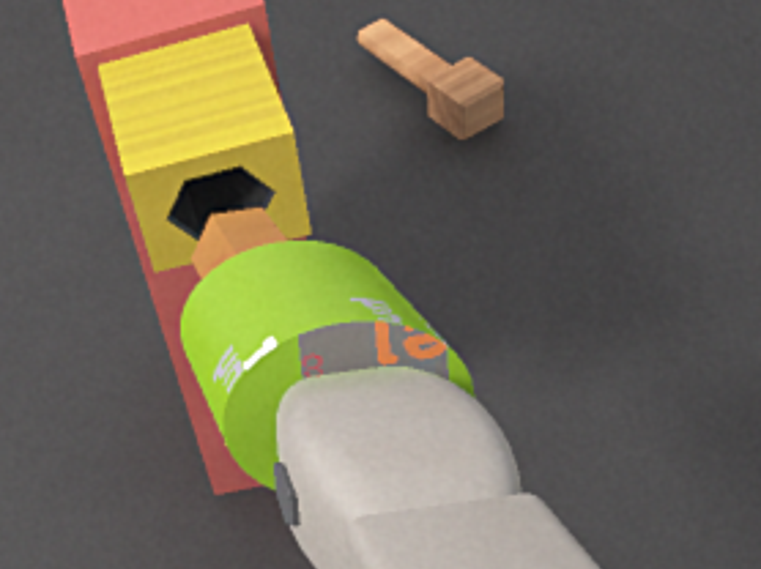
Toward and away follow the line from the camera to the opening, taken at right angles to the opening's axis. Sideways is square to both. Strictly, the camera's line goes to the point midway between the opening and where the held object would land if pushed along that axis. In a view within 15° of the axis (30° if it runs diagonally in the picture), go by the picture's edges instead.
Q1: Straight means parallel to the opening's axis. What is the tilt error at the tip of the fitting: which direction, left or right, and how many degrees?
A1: Left, 6.5°
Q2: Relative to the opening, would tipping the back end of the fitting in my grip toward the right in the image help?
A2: No
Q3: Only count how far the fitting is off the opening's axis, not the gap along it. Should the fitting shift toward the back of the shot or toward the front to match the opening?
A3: Toward the back
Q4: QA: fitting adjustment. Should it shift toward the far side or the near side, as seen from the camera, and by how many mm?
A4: Far side, 11.5 mm
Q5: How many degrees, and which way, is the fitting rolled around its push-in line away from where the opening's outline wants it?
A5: 9.0° clockwise.
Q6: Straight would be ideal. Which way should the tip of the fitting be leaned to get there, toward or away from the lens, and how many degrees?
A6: Toward the lens, 24.5°
